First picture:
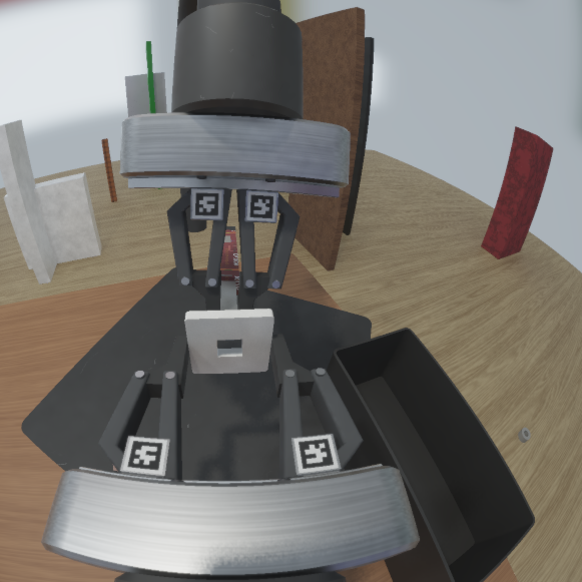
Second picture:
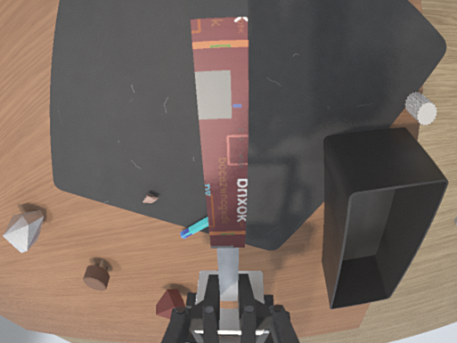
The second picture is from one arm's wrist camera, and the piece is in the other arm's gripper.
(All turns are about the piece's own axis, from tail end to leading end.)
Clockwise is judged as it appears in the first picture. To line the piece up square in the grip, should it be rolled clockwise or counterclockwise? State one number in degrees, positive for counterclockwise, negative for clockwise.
0.1
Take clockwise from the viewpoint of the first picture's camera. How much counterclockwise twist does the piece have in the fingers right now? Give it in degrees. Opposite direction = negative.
-0.1
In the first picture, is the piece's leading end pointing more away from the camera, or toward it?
away
